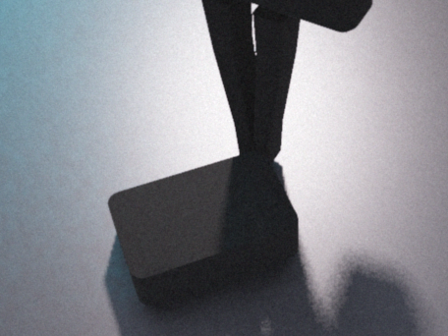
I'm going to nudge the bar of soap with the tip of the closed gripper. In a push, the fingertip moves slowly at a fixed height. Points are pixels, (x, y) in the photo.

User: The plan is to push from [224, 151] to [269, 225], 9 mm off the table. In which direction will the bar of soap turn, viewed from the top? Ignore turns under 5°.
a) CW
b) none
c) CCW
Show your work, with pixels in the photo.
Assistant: In the photo, it goes mostly down.
The center of mass is at [204, 224]. Projected to the push's height, it's at [205, 229].
The push's line passes right of the center of mass.
Pushing down, right of the center of mass, turns it clockwise.
Answer: a
